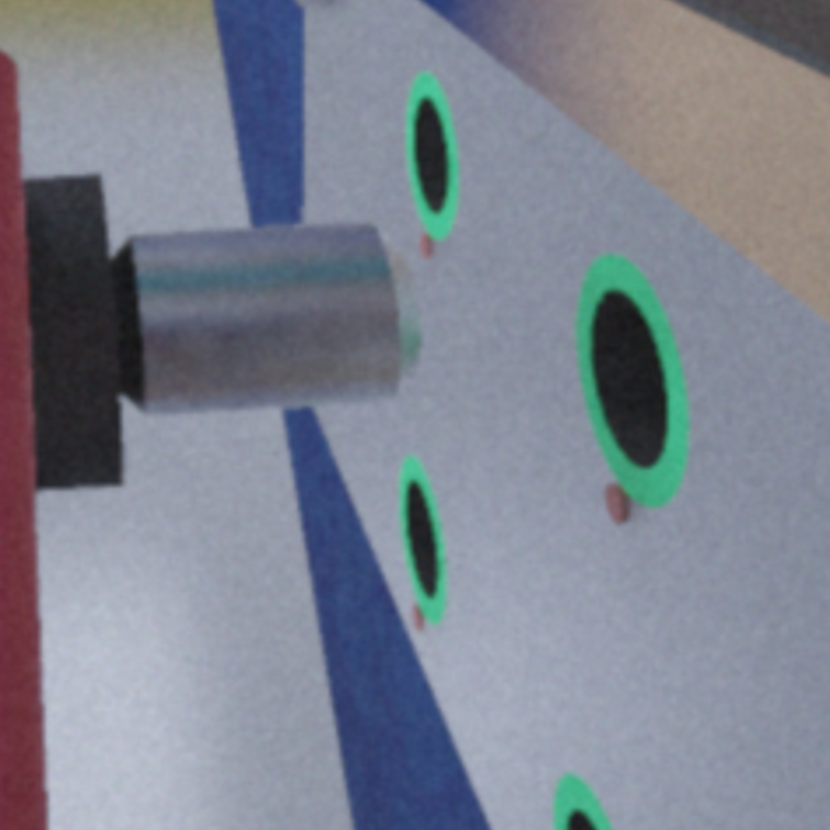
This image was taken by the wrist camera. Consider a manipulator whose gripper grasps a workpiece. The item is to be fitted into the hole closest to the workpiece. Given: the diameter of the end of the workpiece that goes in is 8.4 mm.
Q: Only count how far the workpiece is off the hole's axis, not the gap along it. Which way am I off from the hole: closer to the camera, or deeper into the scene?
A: Closer to the camera.

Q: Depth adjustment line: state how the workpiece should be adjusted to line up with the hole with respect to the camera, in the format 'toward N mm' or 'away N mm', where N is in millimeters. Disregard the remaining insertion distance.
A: away 6 mm

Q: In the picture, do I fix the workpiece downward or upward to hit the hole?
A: Fix it downward in the picture.

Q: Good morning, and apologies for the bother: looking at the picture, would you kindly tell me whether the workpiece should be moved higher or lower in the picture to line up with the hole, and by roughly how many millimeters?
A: Lower, by 4 mm
